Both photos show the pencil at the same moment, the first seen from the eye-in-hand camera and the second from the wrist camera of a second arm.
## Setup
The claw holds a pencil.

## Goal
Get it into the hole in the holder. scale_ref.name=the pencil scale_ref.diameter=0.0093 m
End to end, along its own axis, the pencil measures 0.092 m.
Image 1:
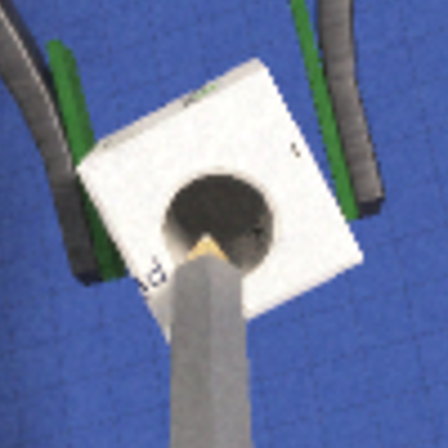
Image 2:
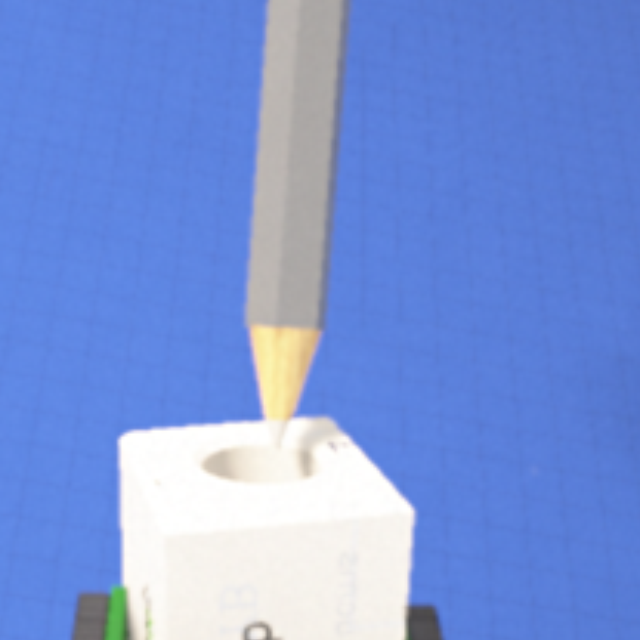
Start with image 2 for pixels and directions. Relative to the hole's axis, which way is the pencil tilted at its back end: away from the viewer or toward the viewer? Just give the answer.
Away

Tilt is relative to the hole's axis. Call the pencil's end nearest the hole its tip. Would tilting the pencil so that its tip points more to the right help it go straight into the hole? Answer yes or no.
yes

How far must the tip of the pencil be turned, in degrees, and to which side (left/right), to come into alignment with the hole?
3 degrees, right

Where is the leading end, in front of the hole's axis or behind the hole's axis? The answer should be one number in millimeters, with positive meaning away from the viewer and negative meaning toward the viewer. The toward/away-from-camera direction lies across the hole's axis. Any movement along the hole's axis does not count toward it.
0.6
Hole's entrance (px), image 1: (218, 230)
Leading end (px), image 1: (206, 238)
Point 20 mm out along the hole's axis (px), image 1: (218, 250)
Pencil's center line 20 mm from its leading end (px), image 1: (207, 312)
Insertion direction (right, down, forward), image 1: [0.13, -0.18, 0.98]
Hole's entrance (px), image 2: (261, 457)
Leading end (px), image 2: (276, 449)
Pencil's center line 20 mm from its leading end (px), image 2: (289, 269)
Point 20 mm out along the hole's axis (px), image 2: (265, 283)
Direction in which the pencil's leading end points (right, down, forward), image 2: [-0.06, 0.99, 0.10]
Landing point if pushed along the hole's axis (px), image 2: (276, 456)
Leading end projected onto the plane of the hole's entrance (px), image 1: (206, 237)

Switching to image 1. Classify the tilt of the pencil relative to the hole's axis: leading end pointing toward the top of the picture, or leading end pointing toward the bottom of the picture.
Up

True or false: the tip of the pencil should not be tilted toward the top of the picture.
True
